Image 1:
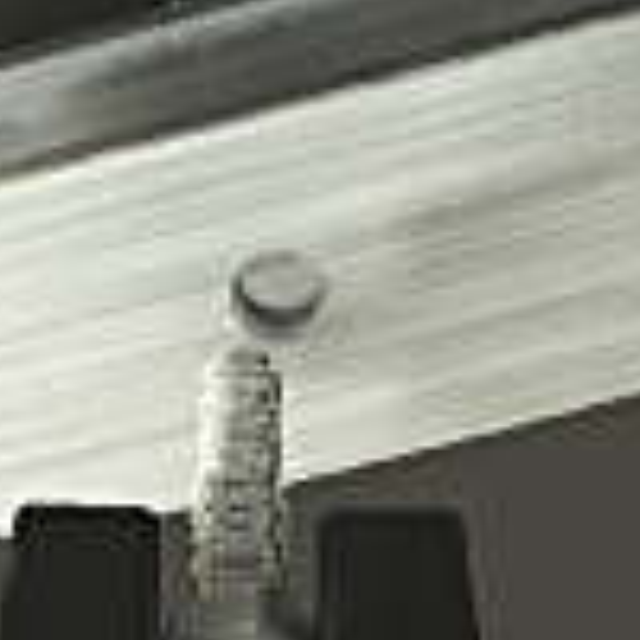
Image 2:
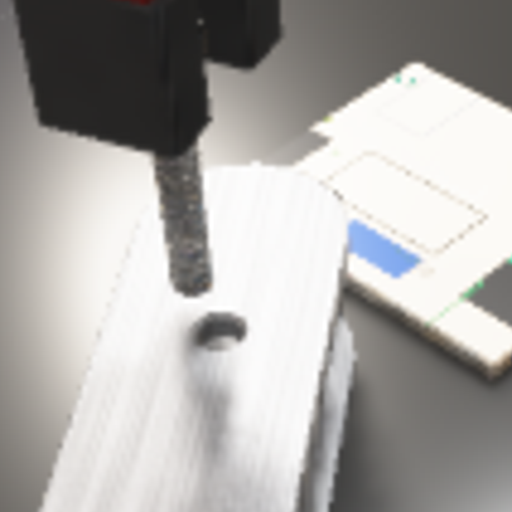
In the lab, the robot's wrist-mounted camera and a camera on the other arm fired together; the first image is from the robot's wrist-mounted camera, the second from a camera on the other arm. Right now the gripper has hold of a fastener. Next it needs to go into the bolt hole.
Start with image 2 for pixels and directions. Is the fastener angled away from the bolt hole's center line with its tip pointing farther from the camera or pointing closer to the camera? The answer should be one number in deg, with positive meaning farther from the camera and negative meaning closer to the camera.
0.0
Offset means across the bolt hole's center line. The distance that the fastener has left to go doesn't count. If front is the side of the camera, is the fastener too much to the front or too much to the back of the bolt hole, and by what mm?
Too much to the back, 5.2 mm.
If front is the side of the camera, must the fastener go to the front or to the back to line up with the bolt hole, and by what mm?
To the front, 5.2 mm.
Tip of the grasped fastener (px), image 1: (241, 382)
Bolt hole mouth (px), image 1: (281, 296)
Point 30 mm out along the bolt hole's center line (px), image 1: (285, 509)
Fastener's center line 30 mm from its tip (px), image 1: (238, 611)
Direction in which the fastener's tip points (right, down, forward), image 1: [0.00, -0.36, 0.93]
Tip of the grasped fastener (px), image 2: (193, 283)
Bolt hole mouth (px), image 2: (219, 331)
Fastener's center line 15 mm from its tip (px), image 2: (180, 193)
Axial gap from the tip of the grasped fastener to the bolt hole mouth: 4.2 mm
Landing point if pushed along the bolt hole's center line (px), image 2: (196, 307)
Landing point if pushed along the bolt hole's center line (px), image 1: (241, 355)
